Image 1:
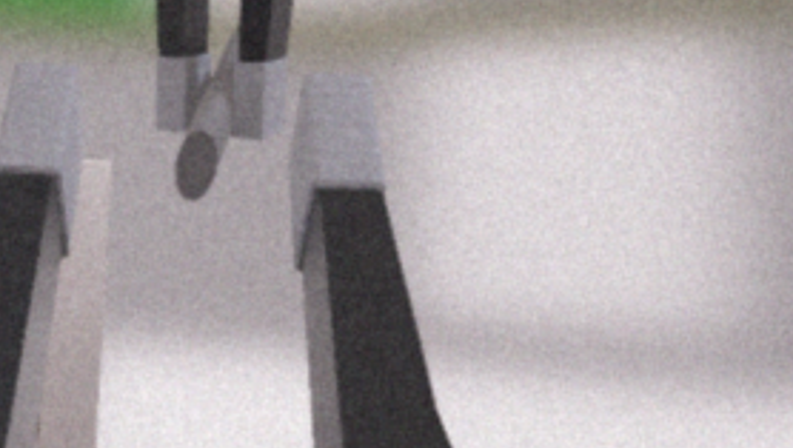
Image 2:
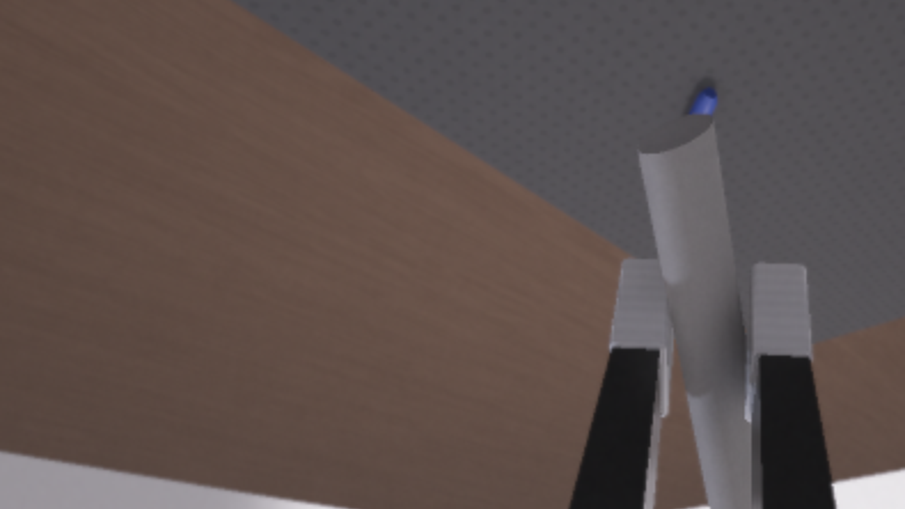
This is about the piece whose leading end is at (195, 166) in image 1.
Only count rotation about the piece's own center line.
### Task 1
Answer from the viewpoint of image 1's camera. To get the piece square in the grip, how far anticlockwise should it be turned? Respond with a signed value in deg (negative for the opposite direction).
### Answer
+15

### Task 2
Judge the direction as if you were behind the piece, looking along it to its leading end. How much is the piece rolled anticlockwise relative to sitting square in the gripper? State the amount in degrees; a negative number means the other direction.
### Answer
+15

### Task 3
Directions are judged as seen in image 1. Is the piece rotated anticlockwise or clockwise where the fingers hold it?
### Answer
Clockwise

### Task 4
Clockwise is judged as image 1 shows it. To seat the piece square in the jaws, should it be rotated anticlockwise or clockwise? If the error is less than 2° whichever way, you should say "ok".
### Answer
Anticlockwise
